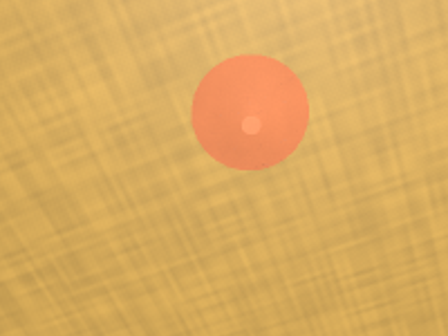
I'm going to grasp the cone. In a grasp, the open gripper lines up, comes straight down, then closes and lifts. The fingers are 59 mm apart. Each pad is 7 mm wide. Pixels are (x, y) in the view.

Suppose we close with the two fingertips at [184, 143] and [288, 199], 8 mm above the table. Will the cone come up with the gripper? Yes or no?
No
